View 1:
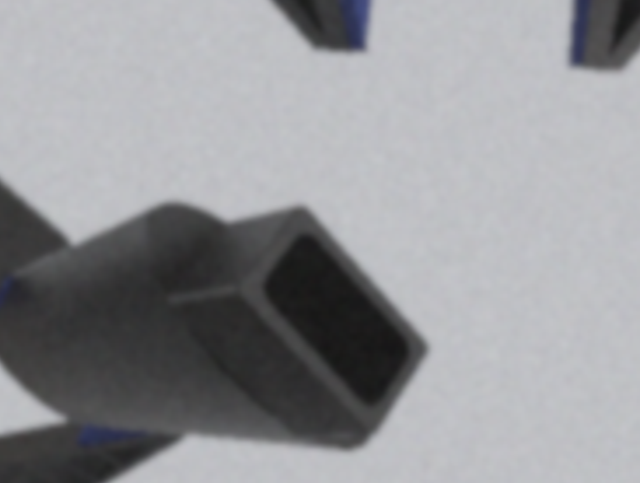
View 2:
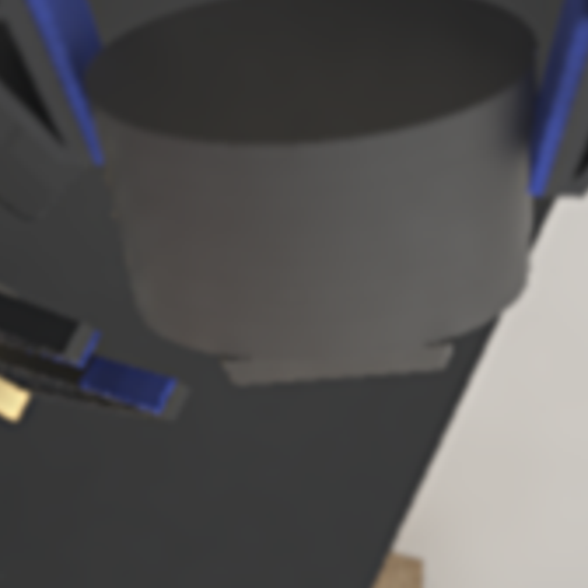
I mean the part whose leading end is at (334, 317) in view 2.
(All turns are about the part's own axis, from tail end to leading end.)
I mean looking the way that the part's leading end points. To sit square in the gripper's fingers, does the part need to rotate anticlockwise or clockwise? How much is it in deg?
9° clockwise
